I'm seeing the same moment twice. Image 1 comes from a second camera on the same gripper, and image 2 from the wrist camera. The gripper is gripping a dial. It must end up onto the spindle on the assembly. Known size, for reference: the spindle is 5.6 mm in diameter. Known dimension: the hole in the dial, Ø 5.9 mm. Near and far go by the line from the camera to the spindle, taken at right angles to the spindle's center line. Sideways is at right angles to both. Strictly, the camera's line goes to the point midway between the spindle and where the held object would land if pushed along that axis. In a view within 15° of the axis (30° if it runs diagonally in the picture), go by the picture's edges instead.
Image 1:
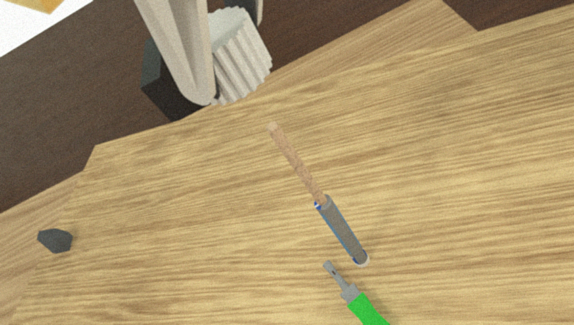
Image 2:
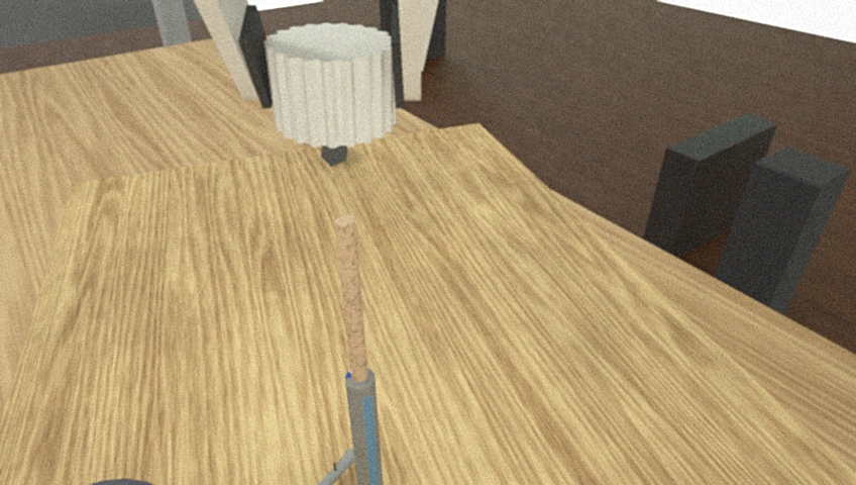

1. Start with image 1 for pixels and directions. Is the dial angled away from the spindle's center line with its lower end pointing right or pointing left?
Left

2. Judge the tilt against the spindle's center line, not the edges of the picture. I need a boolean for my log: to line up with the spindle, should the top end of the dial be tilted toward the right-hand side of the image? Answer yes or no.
no

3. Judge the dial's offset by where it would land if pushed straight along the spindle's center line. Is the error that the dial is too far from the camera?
Yes

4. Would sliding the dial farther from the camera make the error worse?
Yes
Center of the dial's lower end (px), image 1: (236, 77)
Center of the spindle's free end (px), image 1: (271, 125)
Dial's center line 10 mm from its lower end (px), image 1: (222, 55)
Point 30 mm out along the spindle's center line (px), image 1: (235, 72)
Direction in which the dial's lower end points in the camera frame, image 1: [0.38, 0.61, 0.70]
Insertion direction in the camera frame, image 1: [0.41, 0.58, 0.70]
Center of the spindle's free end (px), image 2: (344, 219)
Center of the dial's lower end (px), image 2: (336, 121)
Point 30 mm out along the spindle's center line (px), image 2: (334, 113)
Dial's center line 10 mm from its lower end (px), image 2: (333, 81)
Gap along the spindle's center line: 27.6 mm
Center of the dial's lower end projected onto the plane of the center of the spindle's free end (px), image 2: (345, 216)
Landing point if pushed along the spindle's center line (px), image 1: (269, 125)
